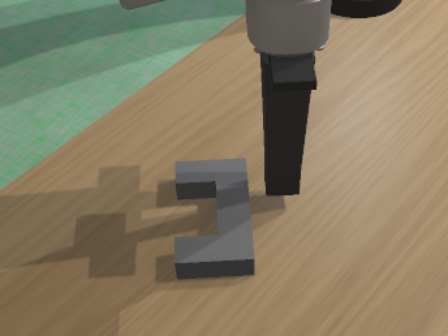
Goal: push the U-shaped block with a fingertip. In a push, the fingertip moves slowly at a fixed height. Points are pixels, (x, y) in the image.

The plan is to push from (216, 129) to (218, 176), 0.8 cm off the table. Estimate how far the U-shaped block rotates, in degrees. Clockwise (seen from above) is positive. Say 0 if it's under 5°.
0

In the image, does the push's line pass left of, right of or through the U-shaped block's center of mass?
Through it

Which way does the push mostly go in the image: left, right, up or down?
down
